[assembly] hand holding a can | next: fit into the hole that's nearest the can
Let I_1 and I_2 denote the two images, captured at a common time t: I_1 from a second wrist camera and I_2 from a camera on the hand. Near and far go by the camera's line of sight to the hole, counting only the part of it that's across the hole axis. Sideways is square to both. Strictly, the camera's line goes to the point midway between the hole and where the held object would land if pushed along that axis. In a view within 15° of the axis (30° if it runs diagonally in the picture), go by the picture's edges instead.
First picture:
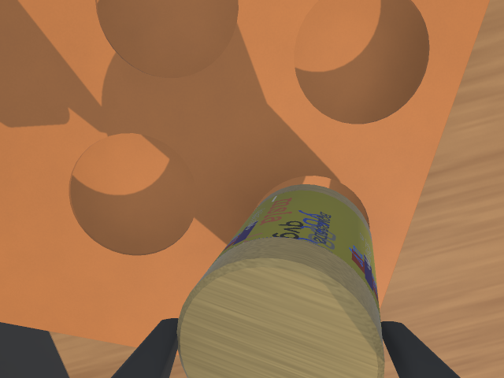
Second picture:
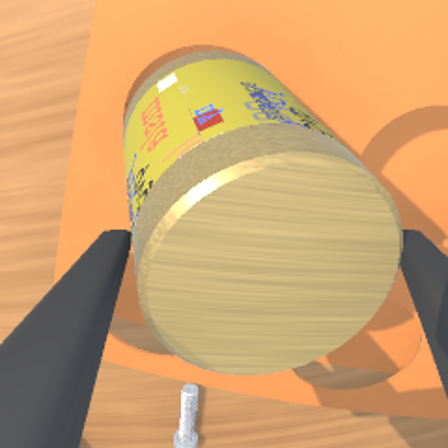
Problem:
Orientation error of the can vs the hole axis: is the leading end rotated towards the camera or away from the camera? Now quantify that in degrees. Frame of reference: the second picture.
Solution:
away, 4°

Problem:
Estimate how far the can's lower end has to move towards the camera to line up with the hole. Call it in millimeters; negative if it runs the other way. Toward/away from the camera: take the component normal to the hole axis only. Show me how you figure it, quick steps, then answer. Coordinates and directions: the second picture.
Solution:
The second picture: leading end at [209, 133], hole at [205, 127]
The first picture: leading end at [307, 243], hole at [309, 235]
Let g be the gap along the axis, d the offset away from the second picture's camera, and s the offset to the right in the second picture
s ≈ 1.9 mm
In the second picture it looks 1.9 mm out along the axis: 0.38 g + 0.92 d - 0.01 s = 1.9
In the first picture it looks 3.7 mm out along the axis: 0.39 g - 0.71 d - 0.58 s = 3.7
Solving: g = 9.2 mm, d = -1.7 mm
=> -1.7

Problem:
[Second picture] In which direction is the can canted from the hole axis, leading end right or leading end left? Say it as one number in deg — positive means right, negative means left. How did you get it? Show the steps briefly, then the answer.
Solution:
Leading end at [209, 133]
50 mm back along its center line: [237, 194]
If it were straight, that would be at [192, 195]
The difference has a component of 43.1 px right
At about 3.35 px/mm, that's 43.1 / 3.35 = 12.9 mm
Its back end leans asin(12.9 / 50) = 15° that way, so its leading end points left
=> -15

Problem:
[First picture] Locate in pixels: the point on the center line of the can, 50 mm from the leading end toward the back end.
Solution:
[294, 289]

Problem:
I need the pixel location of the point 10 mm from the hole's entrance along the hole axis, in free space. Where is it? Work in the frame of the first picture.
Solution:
[312, 242]

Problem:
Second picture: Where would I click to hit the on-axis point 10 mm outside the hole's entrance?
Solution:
[202, 136]

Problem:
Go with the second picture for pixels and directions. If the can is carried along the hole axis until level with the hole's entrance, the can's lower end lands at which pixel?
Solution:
[211, 124]

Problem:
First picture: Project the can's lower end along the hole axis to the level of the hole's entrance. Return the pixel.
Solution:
[304, 237]
